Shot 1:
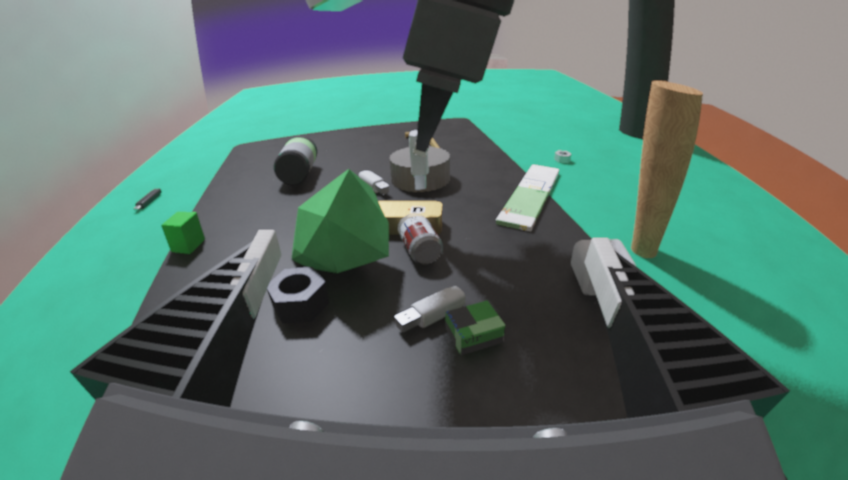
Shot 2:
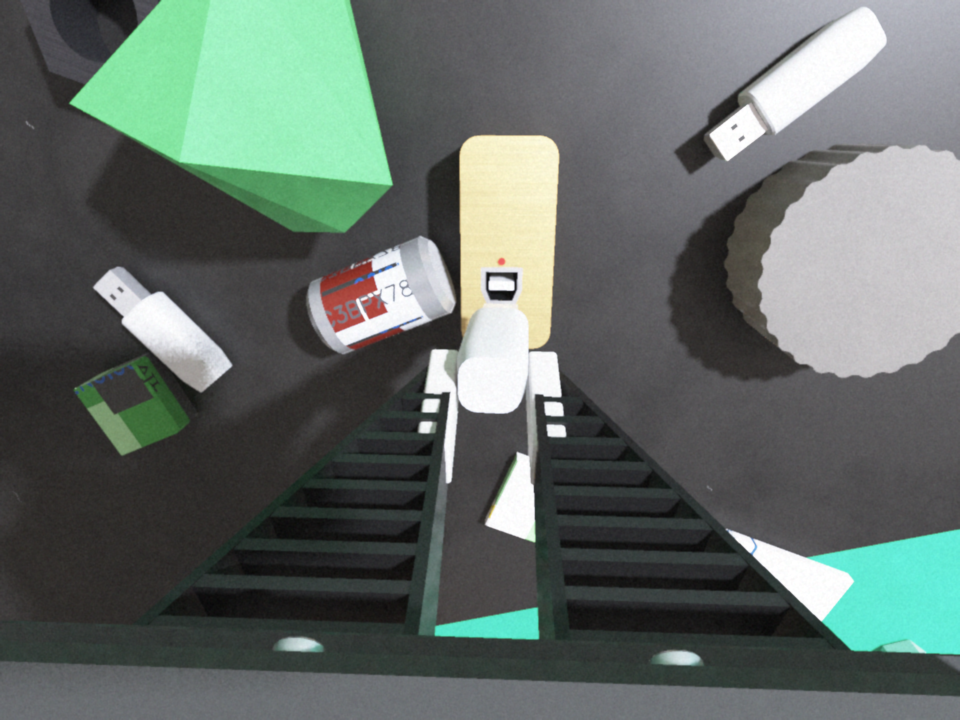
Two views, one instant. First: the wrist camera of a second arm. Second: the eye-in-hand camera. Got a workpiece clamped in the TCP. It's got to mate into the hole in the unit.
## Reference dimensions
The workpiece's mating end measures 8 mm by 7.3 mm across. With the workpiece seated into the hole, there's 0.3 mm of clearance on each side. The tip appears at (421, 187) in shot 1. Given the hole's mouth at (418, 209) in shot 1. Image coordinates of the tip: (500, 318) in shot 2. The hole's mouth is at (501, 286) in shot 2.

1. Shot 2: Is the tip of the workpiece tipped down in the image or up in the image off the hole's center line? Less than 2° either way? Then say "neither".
neither
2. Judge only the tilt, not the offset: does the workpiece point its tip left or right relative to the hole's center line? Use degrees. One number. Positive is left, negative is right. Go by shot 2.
-2
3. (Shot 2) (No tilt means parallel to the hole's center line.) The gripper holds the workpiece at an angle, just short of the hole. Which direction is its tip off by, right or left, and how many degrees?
Right, 2 degrees
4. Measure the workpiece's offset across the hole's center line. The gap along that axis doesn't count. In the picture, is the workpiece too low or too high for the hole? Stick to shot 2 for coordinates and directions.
It's too low in the picture.
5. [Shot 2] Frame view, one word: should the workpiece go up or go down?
up
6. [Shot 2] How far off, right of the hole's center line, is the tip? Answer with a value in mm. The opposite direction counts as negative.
0
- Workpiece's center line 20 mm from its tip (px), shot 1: (419, 162)
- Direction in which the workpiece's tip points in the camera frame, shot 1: [0.06, 0.83, 0.56]
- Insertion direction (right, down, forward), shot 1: [0.04, 0.85, 0.53]
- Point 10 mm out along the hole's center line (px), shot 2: (501, 296)
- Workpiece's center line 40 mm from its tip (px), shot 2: (490, 381)
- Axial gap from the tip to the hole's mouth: 19 mm
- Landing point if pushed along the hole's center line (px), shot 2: (501, 297)
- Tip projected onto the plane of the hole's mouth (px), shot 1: (422, 209)
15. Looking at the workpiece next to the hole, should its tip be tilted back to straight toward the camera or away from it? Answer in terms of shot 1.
Its tip should be tilted back toward the camera.
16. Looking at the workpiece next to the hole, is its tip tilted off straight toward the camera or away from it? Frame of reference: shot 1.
Its tip is tilted off away from the camera.
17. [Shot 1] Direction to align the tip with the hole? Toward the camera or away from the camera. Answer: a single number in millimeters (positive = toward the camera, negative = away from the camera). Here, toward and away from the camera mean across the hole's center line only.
0
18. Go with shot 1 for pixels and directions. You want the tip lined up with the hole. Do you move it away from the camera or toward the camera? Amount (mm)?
0 mm
